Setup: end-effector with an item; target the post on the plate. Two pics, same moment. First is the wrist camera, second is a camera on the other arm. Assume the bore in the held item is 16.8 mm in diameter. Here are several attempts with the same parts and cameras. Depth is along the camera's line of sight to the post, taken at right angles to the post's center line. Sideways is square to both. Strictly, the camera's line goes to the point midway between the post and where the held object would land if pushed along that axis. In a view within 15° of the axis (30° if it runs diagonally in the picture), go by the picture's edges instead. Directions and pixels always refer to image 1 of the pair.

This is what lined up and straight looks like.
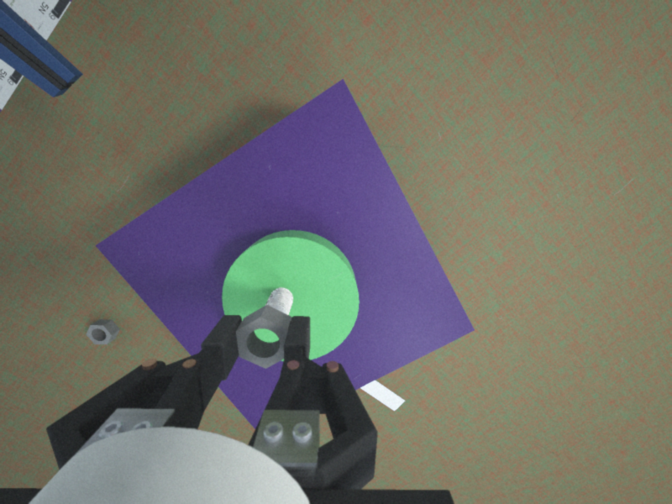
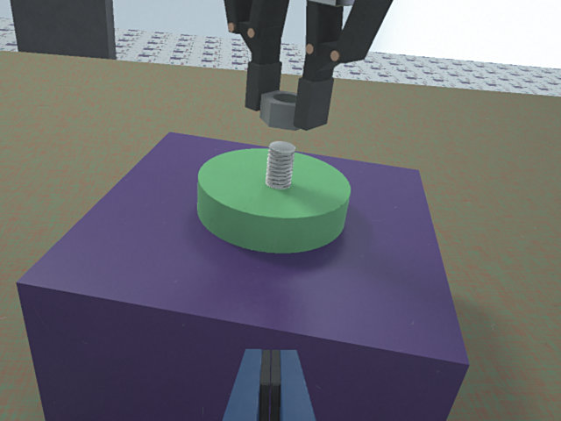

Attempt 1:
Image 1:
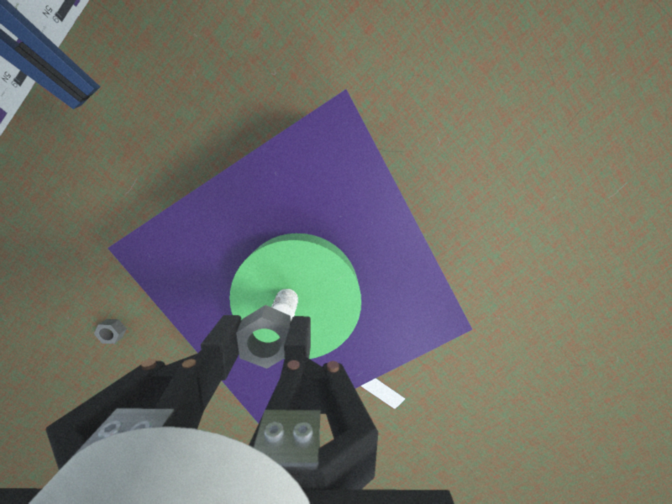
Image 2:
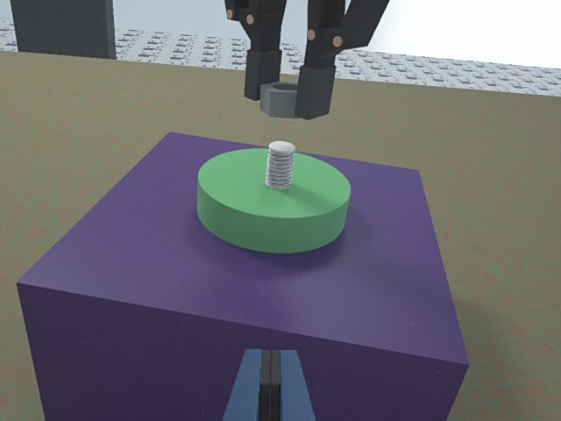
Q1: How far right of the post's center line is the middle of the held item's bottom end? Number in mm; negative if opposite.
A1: -4.2
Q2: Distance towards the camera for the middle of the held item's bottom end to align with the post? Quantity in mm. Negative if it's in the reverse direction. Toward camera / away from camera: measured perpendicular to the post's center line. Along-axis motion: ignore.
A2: -2.4
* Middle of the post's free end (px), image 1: (281, 315)
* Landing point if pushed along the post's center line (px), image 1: (275, 309)

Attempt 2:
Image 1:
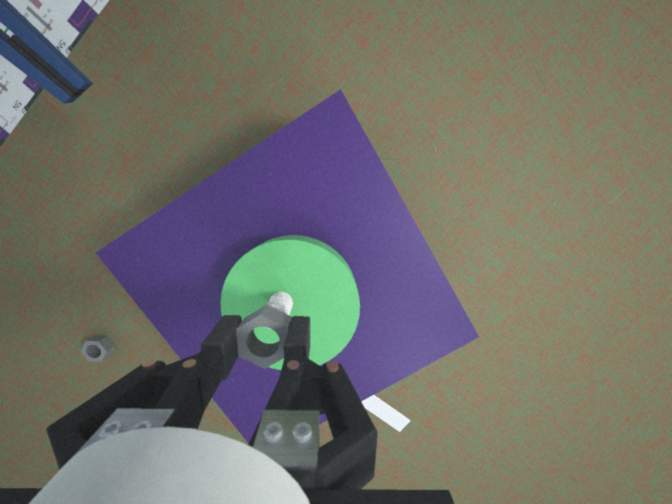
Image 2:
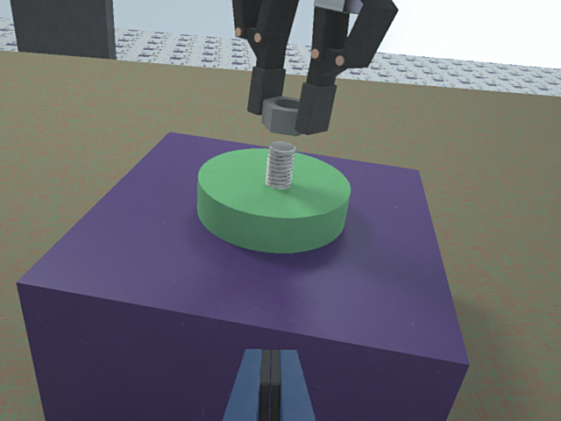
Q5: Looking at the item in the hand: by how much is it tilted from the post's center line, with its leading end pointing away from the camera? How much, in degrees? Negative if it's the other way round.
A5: 0
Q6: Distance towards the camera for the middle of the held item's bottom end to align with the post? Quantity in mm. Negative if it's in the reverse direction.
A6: 1.6
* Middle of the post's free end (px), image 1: (273, 318)
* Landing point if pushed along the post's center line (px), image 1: (273, 320)

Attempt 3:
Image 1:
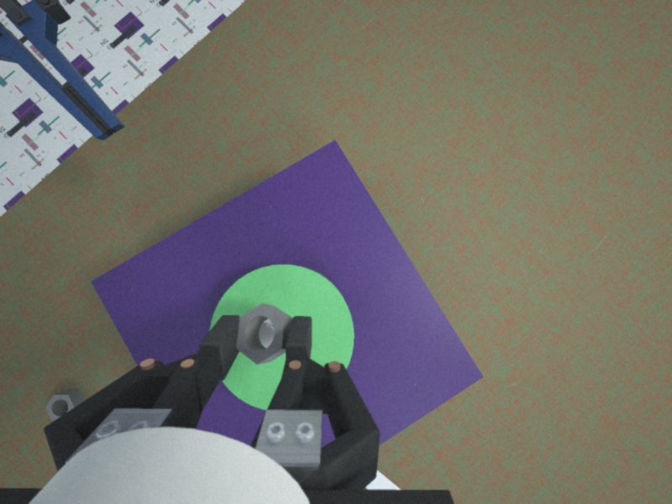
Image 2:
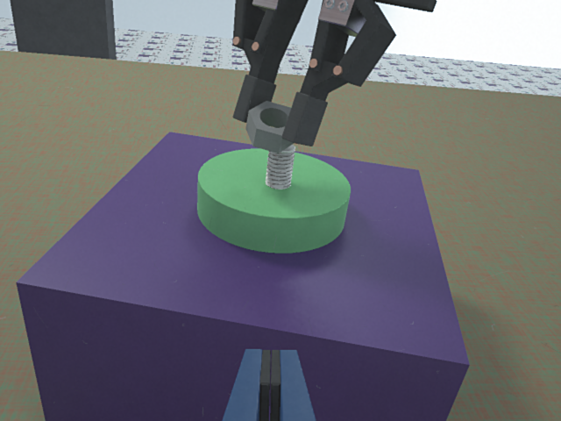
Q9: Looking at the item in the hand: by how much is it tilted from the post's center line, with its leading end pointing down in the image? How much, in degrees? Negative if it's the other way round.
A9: 12
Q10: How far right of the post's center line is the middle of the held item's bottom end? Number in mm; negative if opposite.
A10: 6.0
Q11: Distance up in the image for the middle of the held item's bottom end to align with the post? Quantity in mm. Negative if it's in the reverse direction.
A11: -4.4
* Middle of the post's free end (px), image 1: (263, 339)
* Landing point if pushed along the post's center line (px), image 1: (274, 331)

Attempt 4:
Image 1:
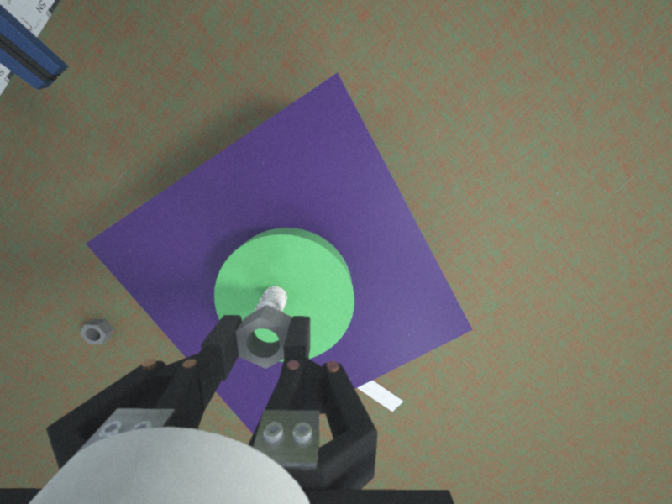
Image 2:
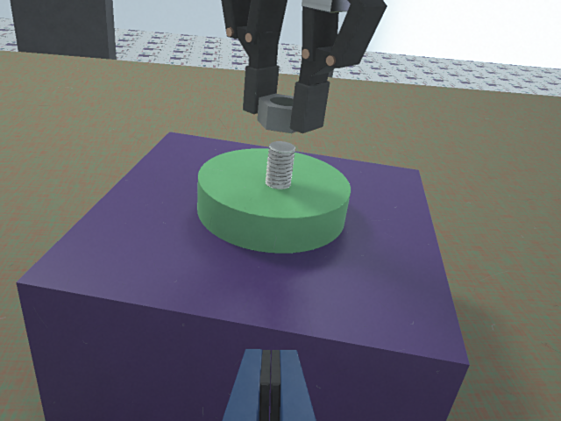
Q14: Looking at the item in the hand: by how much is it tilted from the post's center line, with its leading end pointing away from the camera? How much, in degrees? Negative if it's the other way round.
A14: 0
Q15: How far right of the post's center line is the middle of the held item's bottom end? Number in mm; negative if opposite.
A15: 4.3
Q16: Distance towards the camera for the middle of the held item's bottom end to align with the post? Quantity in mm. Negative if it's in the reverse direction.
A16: 0.7
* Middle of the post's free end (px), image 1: (267, 314)
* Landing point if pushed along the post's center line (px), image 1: (273, 318)
